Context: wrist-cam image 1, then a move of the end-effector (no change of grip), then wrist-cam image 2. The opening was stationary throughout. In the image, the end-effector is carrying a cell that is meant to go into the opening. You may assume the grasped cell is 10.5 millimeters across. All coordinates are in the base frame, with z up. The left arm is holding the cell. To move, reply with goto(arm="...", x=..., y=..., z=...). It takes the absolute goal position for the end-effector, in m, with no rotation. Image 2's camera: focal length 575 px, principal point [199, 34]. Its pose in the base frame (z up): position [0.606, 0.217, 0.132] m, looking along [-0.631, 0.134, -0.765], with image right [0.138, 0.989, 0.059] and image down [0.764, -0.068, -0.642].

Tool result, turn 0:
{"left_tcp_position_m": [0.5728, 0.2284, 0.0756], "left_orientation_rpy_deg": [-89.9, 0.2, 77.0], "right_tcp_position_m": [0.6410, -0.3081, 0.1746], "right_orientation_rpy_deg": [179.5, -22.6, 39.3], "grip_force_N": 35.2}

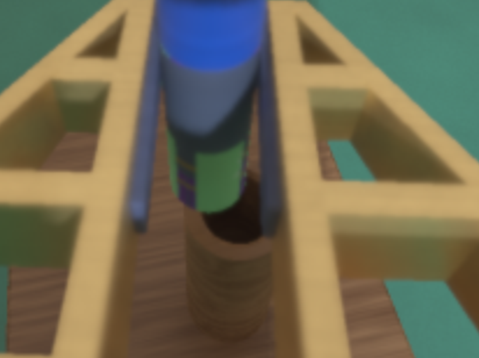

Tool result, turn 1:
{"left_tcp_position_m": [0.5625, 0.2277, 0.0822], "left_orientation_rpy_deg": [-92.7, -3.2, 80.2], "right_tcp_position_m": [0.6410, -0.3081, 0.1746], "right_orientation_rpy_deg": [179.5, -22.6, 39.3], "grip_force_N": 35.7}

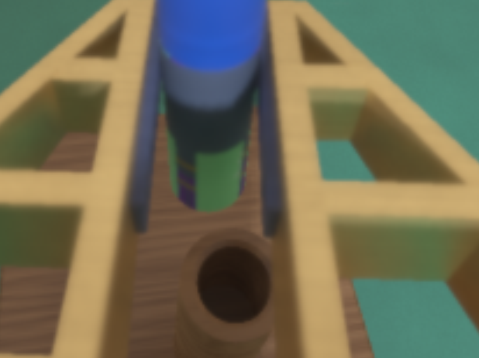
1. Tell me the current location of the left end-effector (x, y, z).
[0.5625, 0.2277, 0.0822]
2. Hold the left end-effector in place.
goto(arm="left", x=0.5625, y=0.2277, z=0.0822)
